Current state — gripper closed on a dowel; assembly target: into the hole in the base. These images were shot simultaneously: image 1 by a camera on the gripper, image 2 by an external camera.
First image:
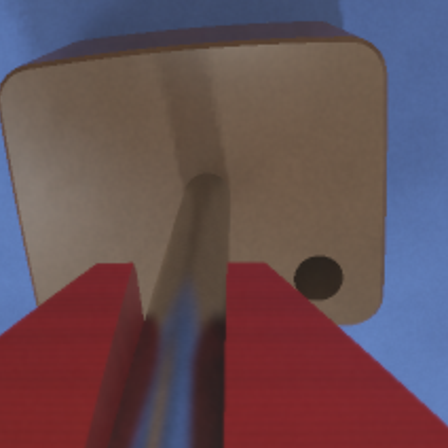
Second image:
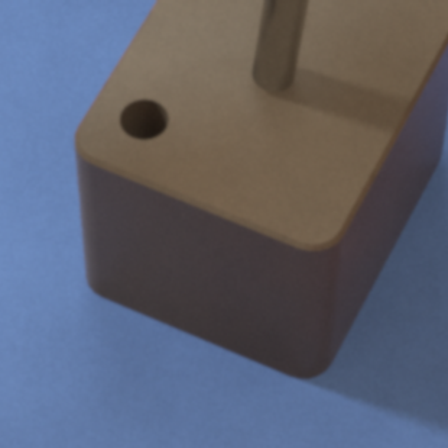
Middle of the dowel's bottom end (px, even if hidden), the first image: [207, 195]
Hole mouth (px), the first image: [318, 278]
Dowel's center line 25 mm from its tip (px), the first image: [199, 245]
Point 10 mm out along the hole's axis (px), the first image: [326, 308]
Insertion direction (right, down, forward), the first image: [0.00, -0.55, 0.84]
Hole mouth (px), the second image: [144, 119]
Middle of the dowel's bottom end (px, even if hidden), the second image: [273, 76]
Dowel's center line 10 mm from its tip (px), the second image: [279, 37]
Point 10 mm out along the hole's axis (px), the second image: [142, 79]
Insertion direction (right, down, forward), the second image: [0.00, 0.45, 0.89]
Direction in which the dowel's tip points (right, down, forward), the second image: [-0.07, 0.41, 0.91]
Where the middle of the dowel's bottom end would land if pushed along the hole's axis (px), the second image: [273, 77]
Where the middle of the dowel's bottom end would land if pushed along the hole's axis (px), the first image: [207, 194]

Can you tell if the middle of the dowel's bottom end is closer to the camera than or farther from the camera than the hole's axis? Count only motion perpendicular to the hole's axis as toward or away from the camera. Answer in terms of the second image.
Farther

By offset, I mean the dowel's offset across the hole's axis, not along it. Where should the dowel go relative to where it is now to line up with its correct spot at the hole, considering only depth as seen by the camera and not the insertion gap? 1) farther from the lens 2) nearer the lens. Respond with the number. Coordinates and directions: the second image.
2

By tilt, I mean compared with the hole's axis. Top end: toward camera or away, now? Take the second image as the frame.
toward

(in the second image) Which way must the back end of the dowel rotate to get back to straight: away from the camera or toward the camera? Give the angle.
Away from the camera, 2.2°

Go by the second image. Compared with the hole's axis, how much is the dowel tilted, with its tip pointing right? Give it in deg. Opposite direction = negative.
-4.3

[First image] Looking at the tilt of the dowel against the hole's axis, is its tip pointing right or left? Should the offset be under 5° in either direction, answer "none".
none
